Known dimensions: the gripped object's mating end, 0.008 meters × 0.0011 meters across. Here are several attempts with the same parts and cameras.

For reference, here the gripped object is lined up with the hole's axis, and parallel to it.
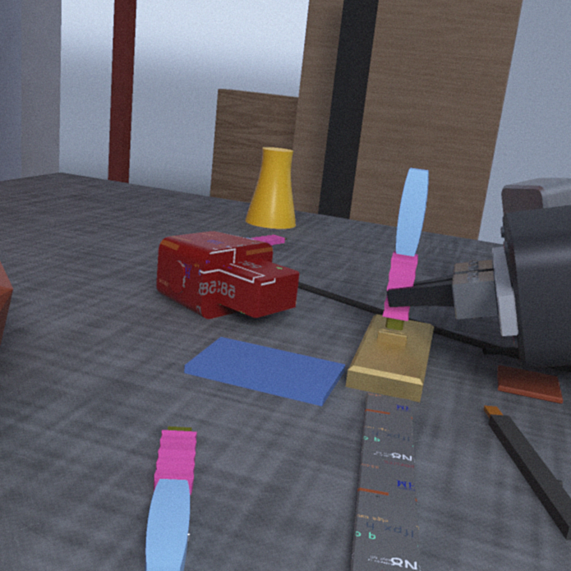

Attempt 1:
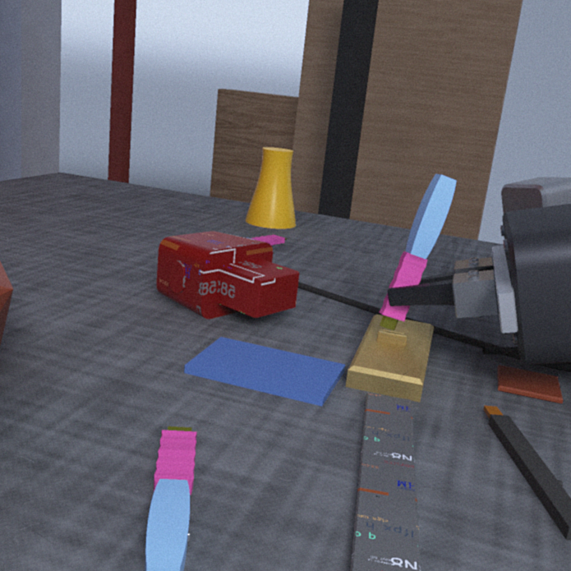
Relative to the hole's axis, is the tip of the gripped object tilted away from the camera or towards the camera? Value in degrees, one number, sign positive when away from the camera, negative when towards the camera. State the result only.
-11
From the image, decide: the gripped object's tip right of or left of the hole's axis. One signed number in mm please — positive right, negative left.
-3
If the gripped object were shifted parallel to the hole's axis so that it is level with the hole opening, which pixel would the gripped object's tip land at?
(386,330)
